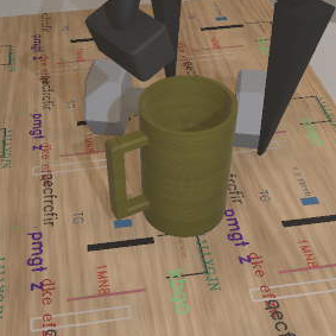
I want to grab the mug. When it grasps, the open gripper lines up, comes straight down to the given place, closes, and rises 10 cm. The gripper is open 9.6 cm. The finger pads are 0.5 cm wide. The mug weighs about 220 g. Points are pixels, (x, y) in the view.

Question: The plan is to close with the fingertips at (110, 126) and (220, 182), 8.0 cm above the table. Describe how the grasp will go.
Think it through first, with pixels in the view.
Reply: Way in: clear.
The fingers overlap it by 2.4 cm from their tips.
Width at the pads: 4.1 cm
Once gripped, the pads press on it head-on.
Weight: about 220 g
Center of mass: (177, 167), 2.4 cm horizontally from the middle of where it's gripped
The pads can hold that.
Answer: It's held firmly, and lifts cleanly.
